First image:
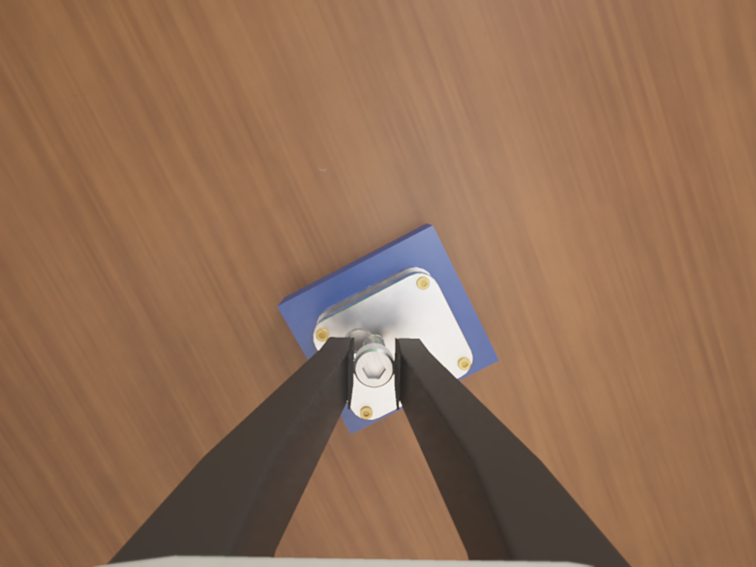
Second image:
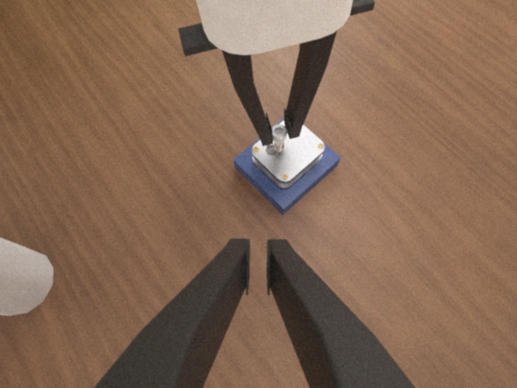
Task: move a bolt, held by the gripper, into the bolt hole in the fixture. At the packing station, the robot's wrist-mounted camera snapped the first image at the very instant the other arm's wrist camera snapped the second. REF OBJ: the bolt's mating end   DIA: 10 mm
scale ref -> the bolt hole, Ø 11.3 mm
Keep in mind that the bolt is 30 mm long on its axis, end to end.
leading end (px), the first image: (374, 344)
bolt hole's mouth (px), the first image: (359, 343)
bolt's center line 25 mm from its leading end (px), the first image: (374, 364)
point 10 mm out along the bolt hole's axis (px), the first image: (359, 350)
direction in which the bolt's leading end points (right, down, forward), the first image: [0.00, -0.16, 0.99]
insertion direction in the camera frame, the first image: [-0.03, -0.18, 0.98]
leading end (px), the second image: (279, 147)
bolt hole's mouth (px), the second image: (272, 149)
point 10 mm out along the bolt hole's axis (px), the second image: (272, 144)
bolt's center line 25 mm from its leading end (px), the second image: (278, 133)
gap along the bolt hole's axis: 1.2 mm
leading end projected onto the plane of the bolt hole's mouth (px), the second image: (279, 148)
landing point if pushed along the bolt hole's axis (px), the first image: (374, 343)
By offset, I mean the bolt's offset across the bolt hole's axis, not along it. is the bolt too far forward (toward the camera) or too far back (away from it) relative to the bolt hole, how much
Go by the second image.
too far back, 1.8 mm
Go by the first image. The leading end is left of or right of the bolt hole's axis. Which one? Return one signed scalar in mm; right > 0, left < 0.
6.6
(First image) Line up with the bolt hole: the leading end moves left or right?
left
